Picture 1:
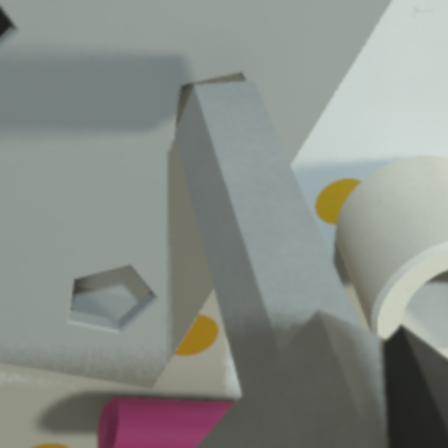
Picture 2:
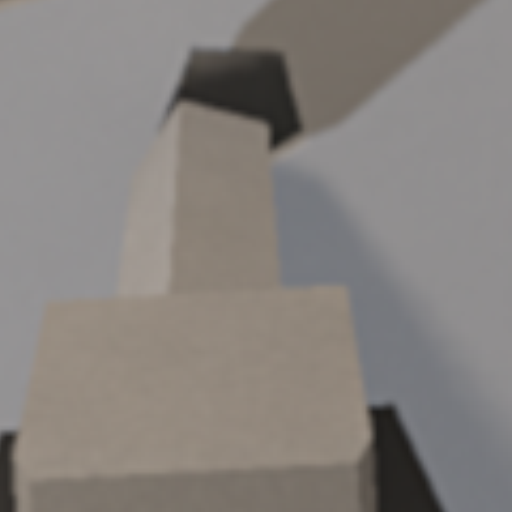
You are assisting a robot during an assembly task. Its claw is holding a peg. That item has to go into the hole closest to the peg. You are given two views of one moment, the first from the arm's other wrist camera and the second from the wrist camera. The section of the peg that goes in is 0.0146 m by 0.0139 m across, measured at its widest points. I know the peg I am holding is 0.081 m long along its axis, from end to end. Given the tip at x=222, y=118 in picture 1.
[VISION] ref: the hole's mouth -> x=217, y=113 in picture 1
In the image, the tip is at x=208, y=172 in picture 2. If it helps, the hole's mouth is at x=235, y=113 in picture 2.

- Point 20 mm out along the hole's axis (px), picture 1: x=237, y=189
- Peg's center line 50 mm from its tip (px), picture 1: x=309, y=365
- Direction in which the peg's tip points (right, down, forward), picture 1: [-0.32, -0.45, 0.83]
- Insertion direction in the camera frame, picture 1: [-0.29, -0.47, 0.84]
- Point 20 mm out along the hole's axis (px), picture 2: x=245, y=181
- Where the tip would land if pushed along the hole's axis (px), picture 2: x=205, y=144
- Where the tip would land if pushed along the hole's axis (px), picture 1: x=215, y=90
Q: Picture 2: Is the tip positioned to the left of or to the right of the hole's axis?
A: Left
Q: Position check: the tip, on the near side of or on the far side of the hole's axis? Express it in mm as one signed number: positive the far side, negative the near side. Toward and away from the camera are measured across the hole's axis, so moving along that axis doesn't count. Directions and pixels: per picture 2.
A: 3
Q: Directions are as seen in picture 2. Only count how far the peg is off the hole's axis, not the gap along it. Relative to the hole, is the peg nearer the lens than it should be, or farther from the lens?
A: Farther
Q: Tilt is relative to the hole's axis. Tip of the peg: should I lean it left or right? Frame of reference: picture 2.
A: Left.
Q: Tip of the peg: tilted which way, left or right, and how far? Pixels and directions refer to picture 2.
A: 2° to the right
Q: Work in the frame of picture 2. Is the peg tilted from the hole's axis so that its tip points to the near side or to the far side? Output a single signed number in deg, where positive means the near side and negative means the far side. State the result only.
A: -1
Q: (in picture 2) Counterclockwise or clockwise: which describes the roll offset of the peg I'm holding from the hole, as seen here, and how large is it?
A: Clockwise, 11°.
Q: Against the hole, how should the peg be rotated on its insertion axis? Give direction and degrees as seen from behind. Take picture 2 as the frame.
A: Anticlockwise 11°
